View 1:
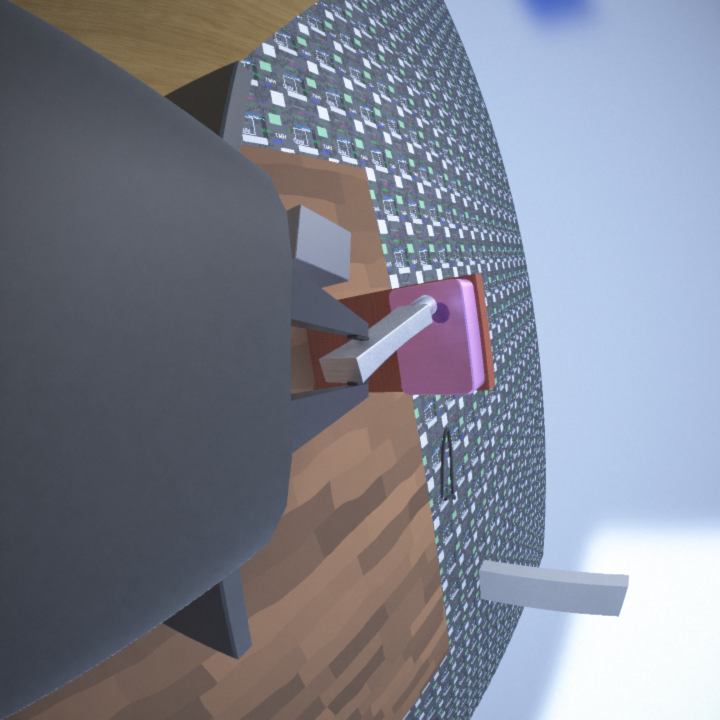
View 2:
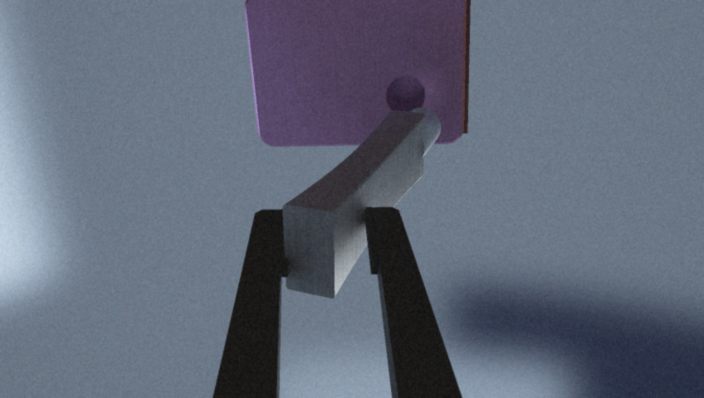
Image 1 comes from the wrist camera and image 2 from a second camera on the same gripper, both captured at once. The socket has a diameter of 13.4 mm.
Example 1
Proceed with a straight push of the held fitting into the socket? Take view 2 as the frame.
No. Tilt the held fitting's tail end 14.5° right, pivoting on its tip. Move the held fitting 6 mm left and 4 mm up in the image. Then push it straight in.
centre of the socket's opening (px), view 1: [439, 313]
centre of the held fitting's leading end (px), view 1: [427, 305]
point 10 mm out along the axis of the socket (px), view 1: [432, 314]
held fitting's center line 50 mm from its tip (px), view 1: [385, 336]
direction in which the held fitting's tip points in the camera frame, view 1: [0.54, -0.41, 0.74]
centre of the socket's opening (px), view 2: [405, 96]
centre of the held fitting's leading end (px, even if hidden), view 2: [422, 126]
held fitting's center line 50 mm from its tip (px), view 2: [370, 184]
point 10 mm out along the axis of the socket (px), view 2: [404, 103]
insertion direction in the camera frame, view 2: [0.10, -0.39, 0.92]
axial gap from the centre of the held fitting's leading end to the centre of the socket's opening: 23 mm
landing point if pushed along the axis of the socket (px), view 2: [422, 107]
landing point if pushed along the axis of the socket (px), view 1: [443, 303]
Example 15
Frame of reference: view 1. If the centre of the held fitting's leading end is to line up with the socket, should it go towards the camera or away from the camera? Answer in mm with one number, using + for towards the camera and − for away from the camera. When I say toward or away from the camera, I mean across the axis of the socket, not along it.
-4
